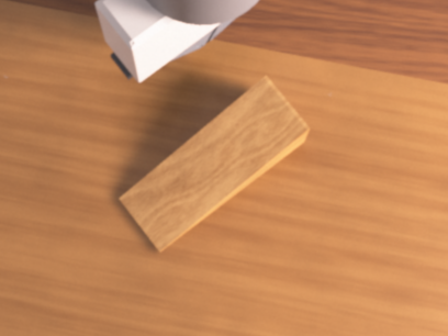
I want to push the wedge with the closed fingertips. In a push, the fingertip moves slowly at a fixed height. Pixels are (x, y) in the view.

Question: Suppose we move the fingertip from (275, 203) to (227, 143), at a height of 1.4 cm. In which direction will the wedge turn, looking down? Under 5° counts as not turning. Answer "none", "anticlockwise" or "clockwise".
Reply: none

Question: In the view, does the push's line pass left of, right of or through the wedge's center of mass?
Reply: Through it

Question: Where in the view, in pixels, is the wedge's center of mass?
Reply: (232, 151)

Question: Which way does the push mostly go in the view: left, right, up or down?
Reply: up
